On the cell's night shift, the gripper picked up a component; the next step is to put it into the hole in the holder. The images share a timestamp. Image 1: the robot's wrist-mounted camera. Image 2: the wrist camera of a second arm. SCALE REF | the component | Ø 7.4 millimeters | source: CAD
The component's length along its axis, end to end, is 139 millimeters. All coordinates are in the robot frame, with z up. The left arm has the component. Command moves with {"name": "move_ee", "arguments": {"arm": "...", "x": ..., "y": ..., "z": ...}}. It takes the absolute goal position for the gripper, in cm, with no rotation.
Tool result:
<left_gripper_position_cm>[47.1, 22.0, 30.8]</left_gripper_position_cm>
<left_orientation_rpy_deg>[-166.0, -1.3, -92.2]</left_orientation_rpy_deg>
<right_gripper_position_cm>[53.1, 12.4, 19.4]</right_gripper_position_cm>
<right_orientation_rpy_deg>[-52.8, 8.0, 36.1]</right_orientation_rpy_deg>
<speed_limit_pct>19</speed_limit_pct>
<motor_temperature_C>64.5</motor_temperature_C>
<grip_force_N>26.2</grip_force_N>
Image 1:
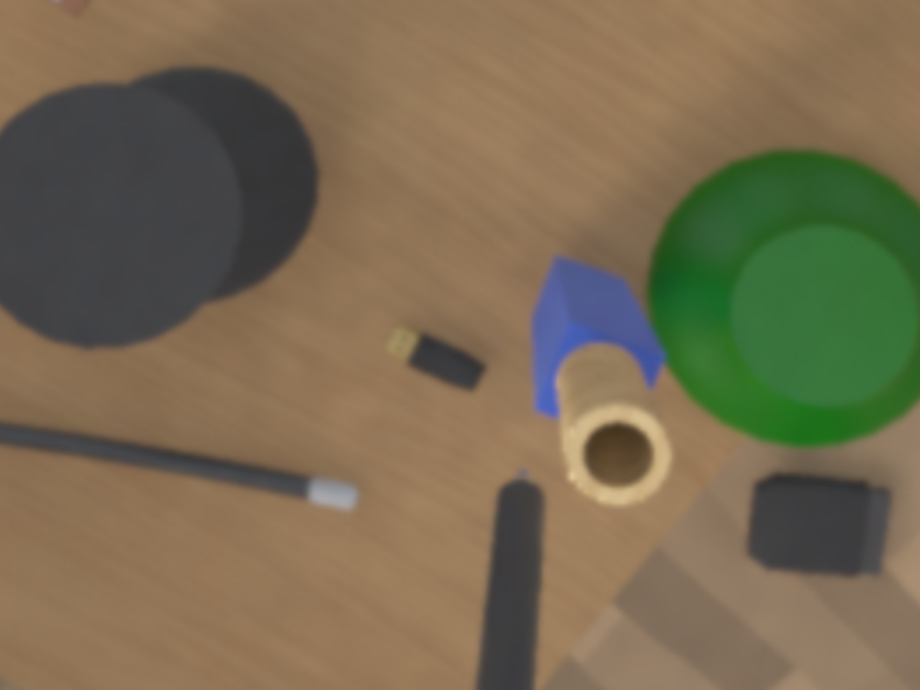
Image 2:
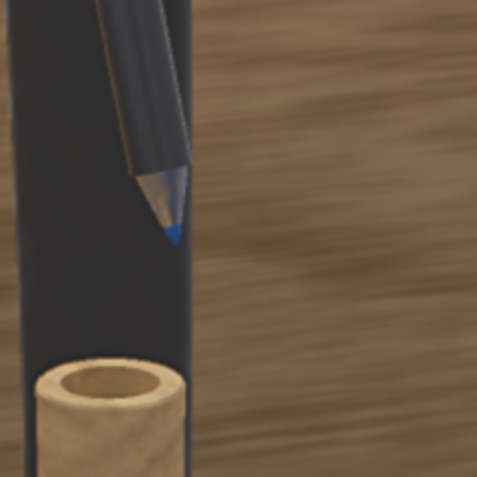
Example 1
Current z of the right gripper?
19.4
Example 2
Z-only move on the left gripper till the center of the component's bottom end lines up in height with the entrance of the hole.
{"name": "move_ee", "arguments": {"arm": "left", "x": 47.1, "y": 22.0, "z": 29.5}}
